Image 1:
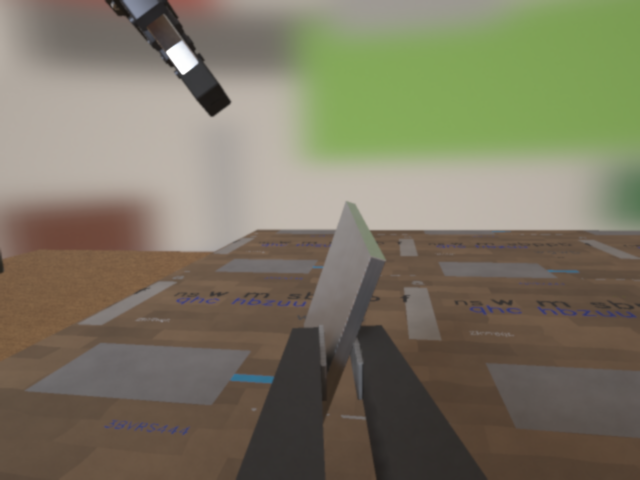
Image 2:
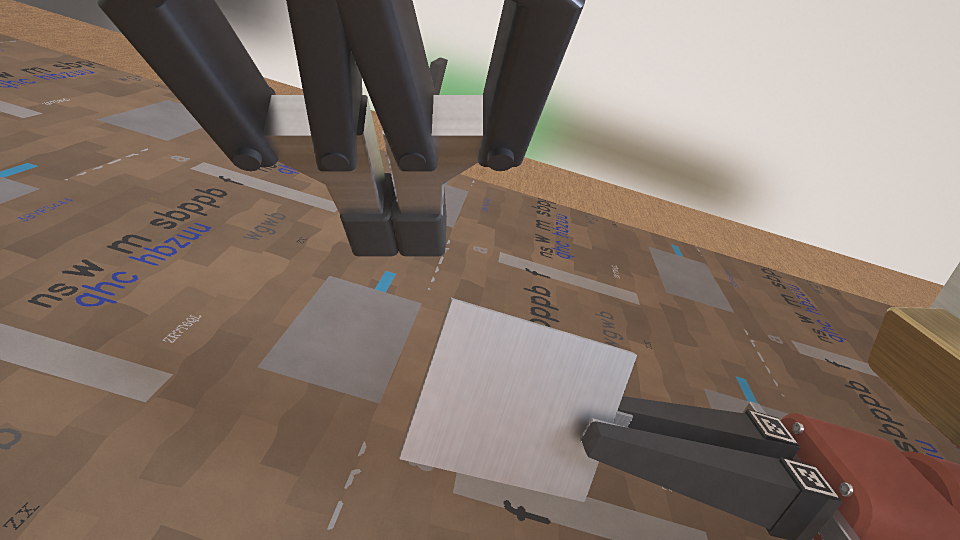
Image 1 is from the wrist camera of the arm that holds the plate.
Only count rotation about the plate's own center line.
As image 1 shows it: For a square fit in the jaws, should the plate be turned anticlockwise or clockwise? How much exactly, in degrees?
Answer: anticlockwise, 19.0 degrees
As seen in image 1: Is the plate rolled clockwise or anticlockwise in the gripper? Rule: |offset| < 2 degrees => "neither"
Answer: clockwise
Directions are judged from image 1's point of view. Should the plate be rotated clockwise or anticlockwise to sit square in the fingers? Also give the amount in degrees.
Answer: anticlockwise, 19.0 degrees
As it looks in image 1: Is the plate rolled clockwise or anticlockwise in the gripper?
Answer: clockwise
